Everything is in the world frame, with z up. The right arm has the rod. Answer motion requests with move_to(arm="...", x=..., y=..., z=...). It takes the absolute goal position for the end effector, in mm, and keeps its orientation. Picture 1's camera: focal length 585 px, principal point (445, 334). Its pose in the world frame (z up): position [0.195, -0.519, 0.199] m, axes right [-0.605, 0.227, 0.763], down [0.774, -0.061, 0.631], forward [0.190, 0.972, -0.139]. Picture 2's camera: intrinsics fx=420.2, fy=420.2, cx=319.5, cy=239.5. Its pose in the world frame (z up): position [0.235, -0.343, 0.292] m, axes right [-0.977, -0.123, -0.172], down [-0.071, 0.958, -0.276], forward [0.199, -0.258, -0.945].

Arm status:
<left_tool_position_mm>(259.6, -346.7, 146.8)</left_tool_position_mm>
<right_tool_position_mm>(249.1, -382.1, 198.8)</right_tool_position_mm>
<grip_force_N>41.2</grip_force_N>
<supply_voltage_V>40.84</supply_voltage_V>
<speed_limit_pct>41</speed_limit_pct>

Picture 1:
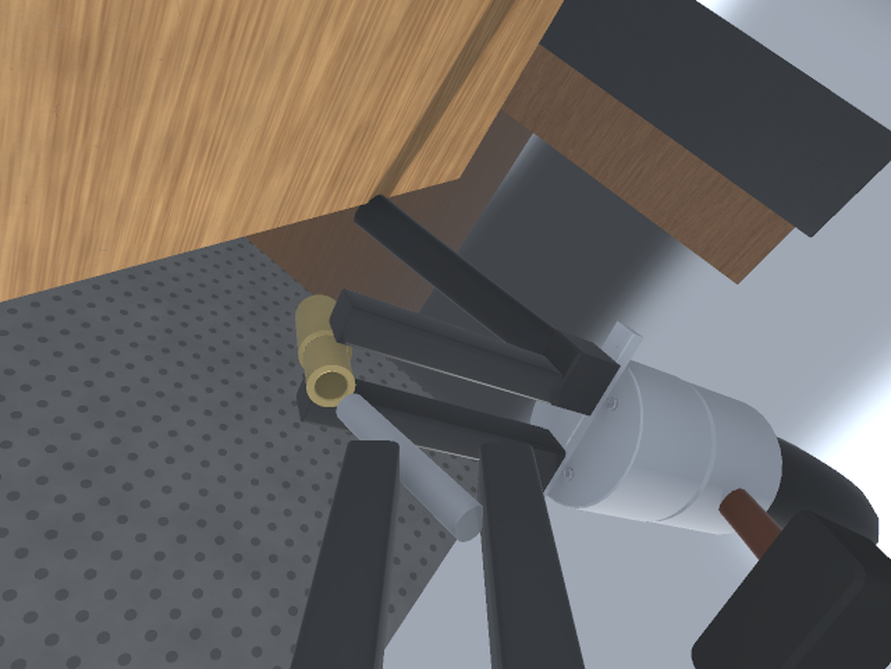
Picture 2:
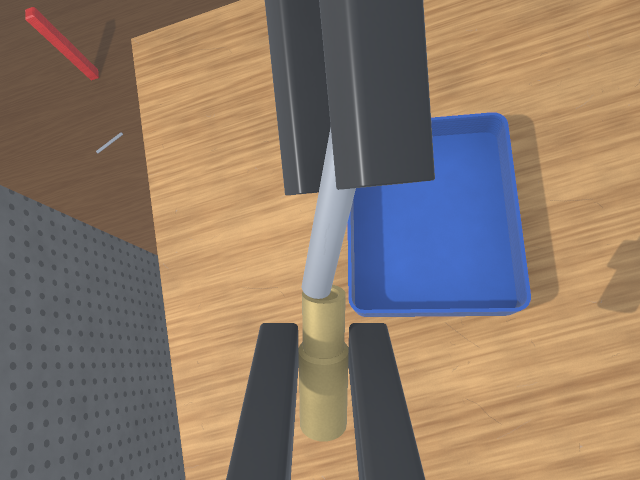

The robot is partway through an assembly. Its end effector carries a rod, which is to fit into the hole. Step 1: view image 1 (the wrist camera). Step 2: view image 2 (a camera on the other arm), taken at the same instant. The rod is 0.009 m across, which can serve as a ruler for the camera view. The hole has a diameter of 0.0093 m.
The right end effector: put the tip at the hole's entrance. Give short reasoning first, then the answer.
Now at (249.1, -382.1, 198.8)
Move by (-0.9, 0.2, -8.5)
x: 249.1 - 0.9 = 248.2
y: -382.1 + 0.2 = -381.9
z: 198.8 - 8.5 = 190.3
Answer: move_to(arm="right", x=248.2, y=-381.9, z=190.3)
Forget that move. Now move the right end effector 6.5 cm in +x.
move_to(arm="right", x=314.1, y=-382.1, z=198.8)
